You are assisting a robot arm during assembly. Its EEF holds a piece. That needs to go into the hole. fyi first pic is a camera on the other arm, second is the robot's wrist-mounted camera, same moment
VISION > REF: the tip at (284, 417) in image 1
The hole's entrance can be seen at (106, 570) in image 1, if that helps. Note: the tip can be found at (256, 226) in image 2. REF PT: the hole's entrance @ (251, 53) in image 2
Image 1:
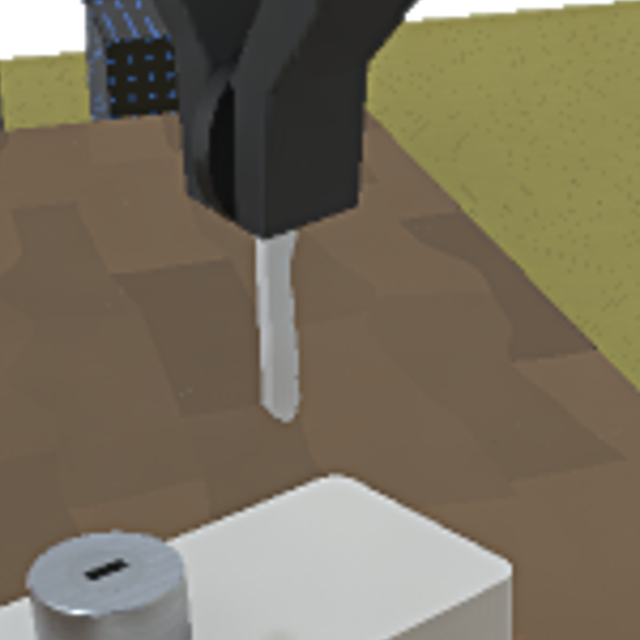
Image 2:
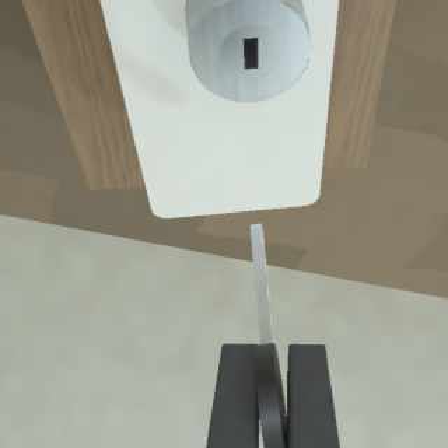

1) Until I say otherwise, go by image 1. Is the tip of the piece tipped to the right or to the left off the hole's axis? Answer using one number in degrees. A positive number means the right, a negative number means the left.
0
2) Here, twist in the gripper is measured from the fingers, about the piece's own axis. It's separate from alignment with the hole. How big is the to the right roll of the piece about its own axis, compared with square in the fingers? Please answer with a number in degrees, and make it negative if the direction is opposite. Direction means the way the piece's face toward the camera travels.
6
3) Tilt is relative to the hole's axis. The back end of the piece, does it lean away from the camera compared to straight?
No
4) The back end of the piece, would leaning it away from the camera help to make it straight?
Yes
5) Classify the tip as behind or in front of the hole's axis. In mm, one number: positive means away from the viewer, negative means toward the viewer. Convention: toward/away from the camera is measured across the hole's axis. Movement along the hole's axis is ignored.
17.4
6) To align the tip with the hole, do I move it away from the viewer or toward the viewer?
toward
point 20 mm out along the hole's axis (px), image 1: (92, 454)
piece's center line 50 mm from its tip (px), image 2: (276, 430)
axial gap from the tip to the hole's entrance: 15.0 mm
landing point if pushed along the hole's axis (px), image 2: (249, 178)
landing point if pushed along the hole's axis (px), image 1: (289, 500)
